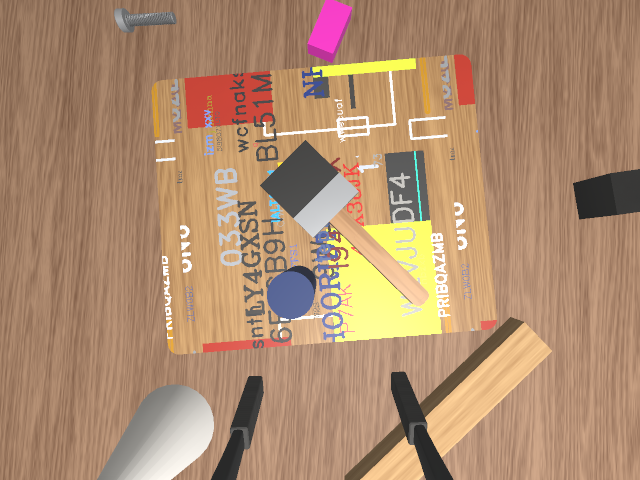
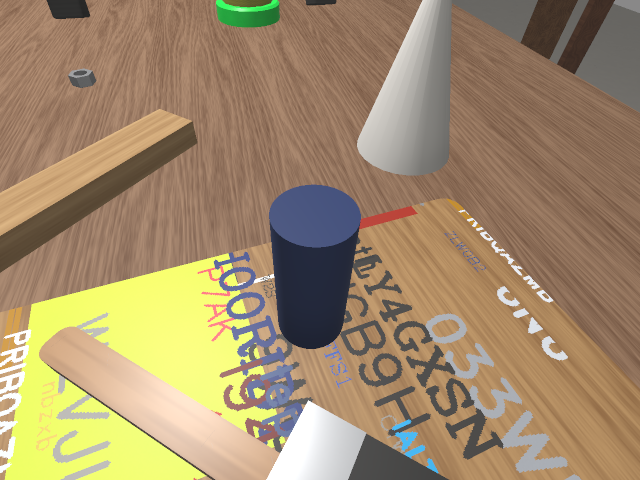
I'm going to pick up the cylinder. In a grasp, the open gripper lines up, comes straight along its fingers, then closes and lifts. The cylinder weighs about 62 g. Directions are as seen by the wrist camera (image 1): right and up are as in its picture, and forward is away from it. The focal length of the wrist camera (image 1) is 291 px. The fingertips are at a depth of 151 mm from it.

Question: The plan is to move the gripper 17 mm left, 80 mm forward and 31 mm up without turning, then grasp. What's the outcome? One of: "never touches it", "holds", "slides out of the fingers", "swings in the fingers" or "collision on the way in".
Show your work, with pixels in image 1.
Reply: Open fingertips: (261, 295) and (344, 293)
Their height above the table: 55 mm
Way in: clear.
The fingers overlap it by 23 mm from their tips.
Width at the pads: 35 mm
Once gripped, the pads press on it about 10° from head-on.
Weight: about 62 g
Center of mass: (295, 288)
The pads can hold that.
Answer: holds
